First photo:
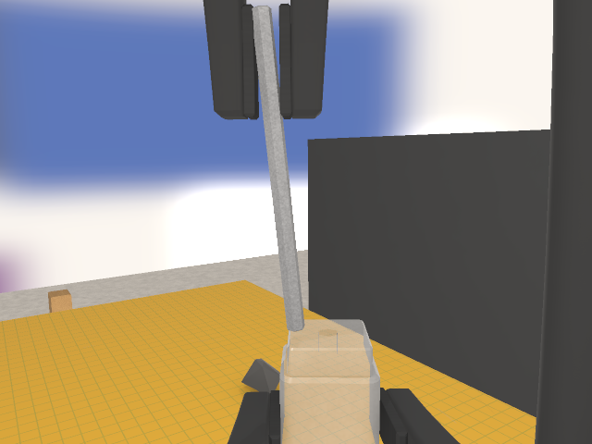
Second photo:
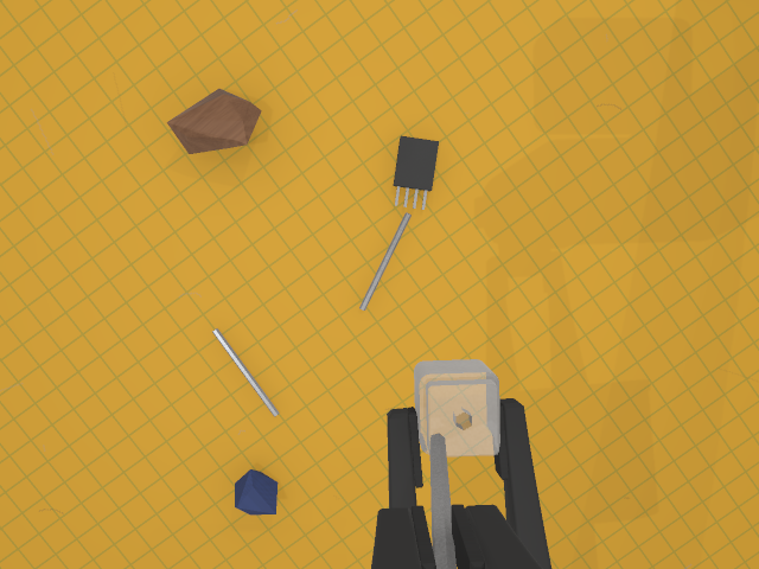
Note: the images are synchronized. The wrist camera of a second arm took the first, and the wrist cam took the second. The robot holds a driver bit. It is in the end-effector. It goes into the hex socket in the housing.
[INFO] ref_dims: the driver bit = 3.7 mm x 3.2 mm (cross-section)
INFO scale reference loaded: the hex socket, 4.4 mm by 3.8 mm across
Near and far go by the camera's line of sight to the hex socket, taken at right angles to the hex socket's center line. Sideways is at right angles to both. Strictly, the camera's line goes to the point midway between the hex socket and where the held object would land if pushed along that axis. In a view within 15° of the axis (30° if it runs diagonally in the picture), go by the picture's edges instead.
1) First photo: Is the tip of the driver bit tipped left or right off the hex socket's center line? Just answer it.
Right
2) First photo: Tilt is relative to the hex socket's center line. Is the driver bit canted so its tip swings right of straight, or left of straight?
Right
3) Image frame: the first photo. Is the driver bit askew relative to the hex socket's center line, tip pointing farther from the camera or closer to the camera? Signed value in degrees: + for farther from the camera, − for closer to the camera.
4
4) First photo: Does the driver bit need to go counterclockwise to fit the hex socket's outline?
Yes
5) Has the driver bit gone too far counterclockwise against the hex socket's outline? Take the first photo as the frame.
No
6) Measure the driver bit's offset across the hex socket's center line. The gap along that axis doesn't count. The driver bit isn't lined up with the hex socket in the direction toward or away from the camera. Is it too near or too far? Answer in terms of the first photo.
Too near
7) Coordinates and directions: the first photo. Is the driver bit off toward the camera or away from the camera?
toward the camera
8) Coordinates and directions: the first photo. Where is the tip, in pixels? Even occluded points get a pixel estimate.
[296, 328]
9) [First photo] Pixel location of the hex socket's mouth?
[328, 332]
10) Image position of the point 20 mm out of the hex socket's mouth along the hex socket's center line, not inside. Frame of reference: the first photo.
[328, 236]
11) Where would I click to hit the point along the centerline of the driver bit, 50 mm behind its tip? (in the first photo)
[267, 66]
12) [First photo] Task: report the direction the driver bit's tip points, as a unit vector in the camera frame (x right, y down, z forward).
[0.10, 0.98, 0.19]
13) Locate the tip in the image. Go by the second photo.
[437, 440]
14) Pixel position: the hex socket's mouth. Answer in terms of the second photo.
[463, 421]
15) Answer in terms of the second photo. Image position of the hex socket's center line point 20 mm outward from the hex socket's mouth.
[479, 449]
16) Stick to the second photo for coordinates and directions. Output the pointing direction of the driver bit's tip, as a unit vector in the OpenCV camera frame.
[0.07, -0.13, 0.99]
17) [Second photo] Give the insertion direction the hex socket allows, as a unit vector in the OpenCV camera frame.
[-0.02, -0.06, 1.00]
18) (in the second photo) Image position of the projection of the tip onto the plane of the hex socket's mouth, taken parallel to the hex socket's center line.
[436, 437]
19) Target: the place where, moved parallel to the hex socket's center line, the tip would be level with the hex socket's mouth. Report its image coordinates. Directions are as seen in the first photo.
[296, 338]
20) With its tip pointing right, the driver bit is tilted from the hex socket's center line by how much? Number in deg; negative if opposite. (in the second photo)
6
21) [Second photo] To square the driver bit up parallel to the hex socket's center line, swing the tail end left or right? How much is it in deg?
Right, 6°
